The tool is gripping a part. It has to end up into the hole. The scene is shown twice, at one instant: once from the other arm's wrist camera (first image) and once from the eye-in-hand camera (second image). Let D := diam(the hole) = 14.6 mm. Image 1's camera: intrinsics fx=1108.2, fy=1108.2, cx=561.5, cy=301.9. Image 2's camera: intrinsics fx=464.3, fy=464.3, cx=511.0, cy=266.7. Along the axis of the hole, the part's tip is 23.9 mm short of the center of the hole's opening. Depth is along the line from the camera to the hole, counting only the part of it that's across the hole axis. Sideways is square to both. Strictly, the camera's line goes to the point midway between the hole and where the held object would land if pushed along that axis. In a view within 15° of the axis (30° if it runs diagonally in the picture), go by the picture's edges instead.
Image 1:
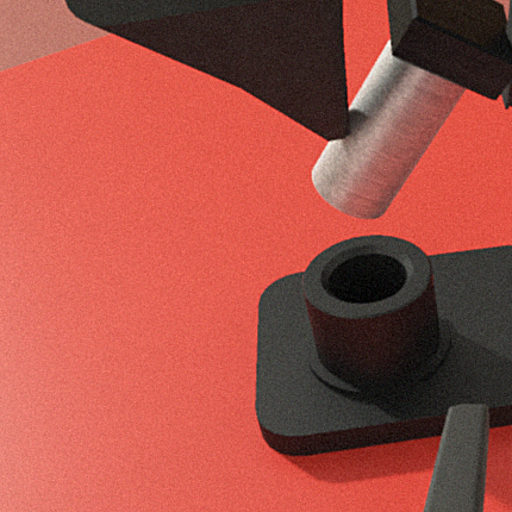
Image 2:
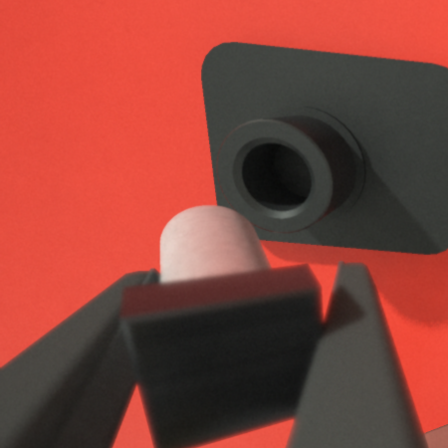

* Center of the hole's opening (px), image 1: (366, 273)
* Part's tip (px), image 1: (350, 189)
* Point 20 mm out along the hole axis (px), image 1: (351, 185)
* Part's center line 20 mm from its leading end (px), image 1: (406, 100)
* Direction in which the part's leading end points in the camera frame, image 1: [-0.54, 0.65, 0.53]
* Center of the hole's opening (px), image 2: (274, 178)
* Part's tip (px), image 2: (211, 244)
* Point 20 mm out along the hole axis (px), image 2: (219, 199)
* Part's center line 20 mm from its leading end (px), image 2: (224, 298)
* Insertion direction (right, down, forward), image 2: [-0.01, -0.35, 0.94]
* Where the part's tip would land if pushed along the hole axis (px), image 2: (277, 211)
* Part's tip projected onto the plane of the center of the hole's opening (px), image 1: (369, 297)

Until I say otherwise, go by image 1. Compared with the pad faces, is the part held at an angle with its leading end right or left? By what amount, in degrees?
33° left

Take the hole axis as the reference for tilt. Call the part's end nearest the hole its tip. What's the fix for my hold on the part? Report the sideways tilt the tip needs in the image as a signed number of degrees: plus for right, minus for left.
33°

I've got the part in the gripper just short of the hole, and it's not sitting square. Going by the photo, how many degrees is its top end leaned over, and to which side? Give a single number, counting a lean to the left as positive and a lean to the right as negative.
-33°

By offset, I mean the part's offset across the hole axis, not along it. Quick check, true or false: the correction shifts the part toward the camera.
False

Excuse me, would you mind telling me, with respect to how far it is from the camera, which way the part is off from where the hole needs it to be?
Too near the camera

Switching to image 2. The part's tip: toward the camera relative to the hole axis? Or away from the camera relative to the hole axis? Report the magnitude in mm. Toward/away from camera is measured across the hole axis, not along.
3.2 mm away

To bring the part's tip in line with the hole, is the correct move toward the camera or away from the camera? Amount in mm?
3.2 mm toward
